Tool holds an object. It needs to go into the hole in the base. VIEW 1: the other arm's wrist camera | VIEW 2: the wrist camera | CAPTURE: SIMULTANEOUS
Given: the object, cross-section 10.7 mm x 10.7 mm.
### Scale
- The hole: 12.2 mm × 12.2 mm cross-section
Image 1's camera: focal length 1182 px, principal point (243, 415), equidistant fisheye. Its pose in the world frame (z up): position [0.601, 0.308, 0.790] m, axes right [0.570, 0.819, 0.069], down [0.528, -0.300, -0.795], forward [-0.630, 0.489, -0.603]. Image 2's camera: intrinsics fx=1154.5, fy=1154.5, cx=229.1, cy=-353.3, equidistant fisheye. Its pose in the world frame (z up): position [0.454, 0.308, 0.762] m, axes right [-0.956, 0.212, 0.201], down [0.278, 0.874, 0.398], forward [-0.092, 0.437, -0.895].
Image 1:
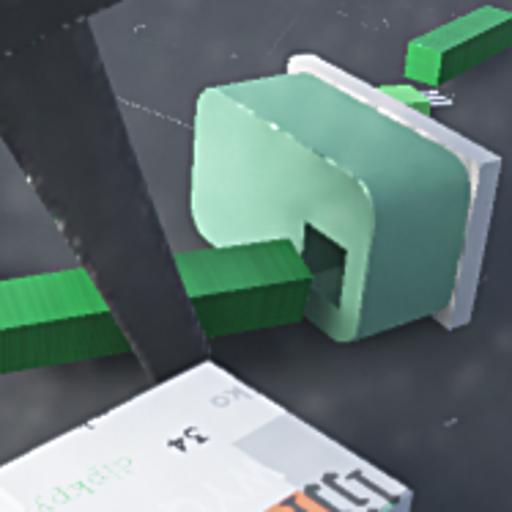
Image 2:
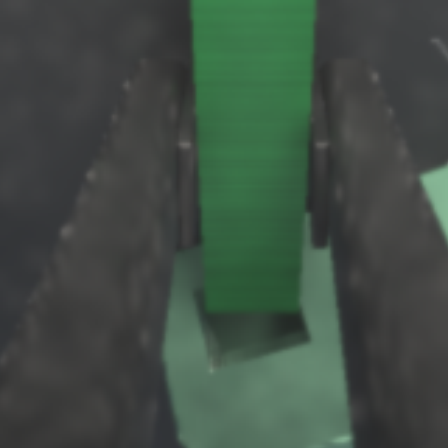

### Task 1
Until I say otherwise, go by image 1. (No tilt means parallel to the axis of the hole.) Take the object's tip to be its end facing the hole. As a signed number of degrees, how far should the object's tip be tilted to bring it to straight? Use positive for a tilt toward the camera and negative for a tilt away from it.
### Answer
-9°
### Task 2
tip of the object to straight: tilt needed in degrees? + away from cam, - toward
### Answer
+9°
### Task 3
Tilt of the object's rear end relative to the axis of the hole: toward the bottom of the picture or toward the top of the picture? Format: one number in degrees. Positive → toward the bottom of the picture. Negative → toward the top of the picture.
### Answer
-7
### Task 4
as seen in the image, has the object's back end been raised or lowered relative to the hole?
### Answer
it's been raised.
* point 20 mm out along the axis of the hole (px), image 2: (213, 227)
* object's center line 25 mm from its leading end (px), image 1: (165, 300)
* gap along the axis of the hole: 4.2 mm
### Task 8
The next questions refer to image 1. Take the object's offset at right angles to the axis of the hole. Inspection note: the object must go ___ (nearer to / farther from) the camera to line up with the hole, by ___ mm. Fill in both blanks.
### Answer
Nearer to, 3.1 mm
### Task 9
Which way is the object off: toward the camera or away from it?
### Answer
Away from the camera, 3.1 mm.
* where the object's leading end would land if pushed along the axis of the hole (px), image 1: (314, 273)
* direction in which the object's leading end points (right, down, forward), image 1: [0.92, -0.19, 0.35]
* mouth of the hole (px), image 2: (250, 316)
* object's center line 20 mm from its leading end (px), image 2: (253, 173)
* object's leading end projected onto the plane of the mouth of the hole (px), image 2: (259, 294)
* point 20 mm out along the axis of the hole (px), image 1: (230, 292)
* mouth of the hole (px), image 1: (322, 264)
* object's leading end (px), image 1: (296, 279)
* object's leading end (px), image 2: (252, 277)
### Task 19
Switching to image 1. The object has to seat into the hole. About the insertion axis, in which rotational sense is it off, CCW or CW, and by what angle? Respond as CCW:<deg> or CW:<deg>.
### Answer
CW:13
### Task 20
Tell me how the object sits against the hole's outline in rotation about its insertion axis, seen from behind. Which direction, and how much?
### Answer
Clockwise, 13 degrees
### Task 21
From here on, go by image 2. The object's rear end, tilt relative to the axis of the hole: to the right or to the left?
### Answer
right
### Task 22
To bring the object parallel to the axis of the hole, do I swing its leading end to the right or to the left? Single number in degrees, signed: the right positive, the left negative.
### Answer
12
